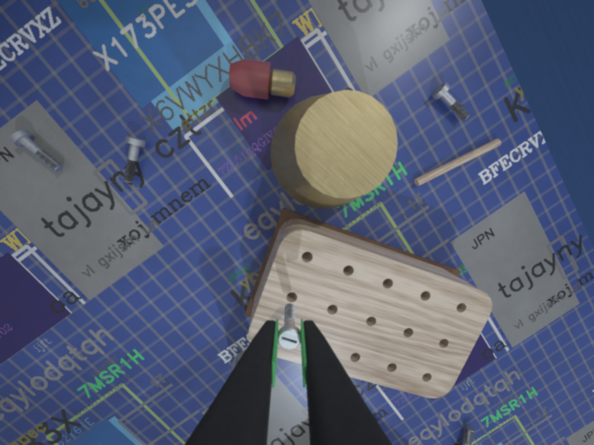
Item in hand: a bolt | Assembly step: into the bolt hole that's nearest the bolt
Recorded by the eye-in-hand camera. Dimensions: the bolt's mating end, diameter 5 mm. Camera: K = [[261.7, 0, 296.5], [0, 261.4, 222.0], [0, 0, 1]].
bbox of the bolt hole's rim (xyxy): [286, 292, 297, 302]
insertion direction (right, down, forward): [-0.08, -0.18, 0.98]
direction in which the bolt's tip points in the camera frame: [-0.02, -0.22, 0.98]
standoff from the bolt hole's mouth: 6.4 mm
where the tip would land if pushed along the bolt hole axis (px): (289, 301)
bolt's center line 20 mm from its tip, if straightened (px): (292, 331)

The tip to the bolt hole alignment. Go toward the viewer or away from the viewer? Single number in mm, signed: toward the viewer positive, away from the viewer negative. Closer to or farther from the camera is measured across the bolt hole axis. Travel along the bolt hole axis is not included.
1.9

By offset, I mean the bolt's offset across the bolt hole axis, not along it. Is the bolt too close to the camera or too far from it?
Too far

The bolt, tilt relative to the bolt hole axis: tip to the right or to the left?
right

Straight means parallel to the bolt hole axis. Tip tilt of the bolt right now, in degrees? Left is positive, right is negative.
-4°

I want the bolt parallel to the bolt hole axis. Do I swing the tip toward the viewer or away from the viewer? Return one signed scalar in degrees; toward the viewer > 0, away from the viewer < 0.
-1
